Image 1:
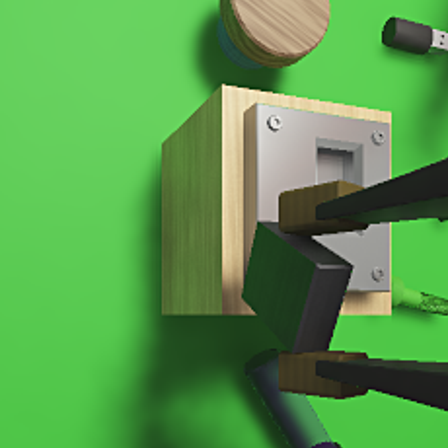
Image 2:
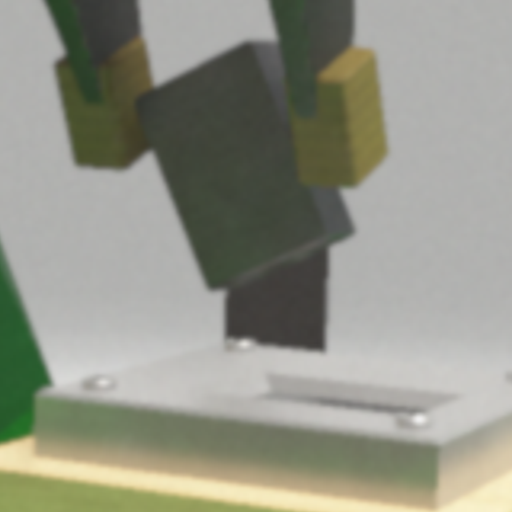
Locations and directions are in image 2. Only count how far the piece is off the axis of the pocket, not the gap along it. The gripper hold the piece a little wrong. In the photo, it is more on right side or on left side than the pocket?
Left side
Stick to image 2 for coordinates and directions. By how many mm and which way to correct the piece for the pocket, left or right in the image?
7.4 mm right
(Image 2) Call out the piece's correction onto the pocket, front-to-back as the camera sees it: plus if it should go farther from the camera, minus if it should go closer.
-38.8 mm
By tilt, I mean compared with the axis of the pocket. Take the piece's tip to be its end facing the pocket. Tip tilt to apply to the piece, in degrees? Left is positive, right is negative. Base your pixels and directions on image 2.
+23°
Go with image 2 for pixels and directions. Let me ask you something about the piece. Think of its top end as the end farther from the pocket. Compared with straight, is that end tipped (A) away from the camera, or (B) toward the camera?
A
